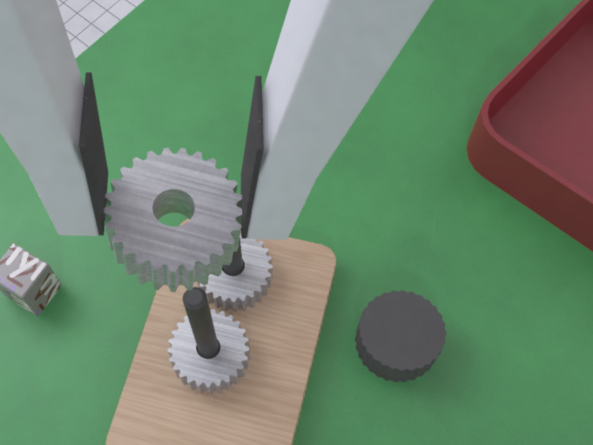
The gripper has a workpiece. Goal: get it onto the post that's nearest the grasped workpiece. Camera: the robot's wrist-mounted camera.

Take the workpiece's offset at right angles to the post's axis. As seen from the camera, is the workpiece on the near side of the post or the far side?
near
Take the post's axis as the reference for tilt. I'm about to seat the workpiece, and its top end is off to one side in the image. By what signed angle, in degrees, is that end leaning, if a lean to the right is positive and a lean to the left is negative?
7°
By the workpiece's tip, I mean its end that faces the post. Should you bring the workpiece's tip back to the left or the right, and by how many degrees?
The right, 7°
